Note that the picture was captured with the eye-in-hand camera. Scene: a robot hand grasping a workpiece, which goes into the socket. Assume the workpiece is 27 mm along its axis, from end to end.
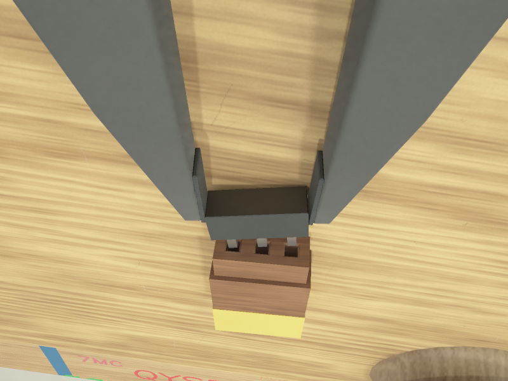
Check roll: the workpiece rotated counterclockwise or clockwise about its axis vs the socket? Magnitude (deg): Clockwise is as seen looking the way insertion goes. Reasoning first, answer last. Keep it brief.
Across its leading end, its midline runs from [229, 244] to [296, 241]
Matched to the socket, that would run from [229, 242] to [296, 244]
So it's rolled about 4° counterclockwise
So: Counterclockwise, 4°
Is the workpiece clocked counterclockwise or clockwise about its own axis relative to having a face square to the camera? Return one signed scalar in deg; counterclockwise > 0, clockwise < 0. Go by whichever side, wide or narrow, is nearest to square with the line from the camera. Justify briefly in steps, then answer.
Across its leading end, its midline runs from [229, 244] to [296, 241]
Square to the camera, that would run from [229, 248] to [295, 238]
So it's rolled about 8° clockwise
So: -8
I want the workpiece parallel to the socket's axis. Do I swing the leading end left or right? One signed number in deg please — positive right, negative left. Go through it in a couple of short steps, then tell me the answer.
Leading end at [262, 243]
20 mm back along its center line: [258, 213]
If it were straight, that would be at [263, 213]
The difference has a component of 5.6 px left
At about 2.67 px/mm, that's 5.6 / 2.67 = 2.1 mm
Its rear end leans asin(2.1 / 20) = 6° that way, so its leading end points right
So: -6
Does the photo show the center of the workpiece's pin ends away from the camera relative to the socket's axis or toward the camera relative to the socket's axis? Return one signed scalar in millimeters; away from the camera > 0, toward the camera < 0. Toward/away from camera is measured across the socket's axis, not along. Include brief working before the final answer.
Leading end at [262, 243], socket at [262, 247]
Gap along the axis ≈ 1.6 mm
Pushed straight in, it lands at [262, 245]
Its miss has a component of 2.1 px away from the camera
Scale that way ≈ 2.07 px/mm
Offset = 2.1 / 2.07 = 1.0 mm
So: 1.0
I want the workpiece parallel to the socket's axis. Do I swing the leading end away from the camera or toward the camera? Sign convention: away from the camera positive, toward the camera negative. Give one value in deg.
1
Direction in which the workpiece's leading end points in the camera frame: [0.10, 0.65, 0.76]
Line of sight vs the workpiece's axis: 34°
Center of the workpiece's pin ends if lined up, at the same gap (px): [262, 245]
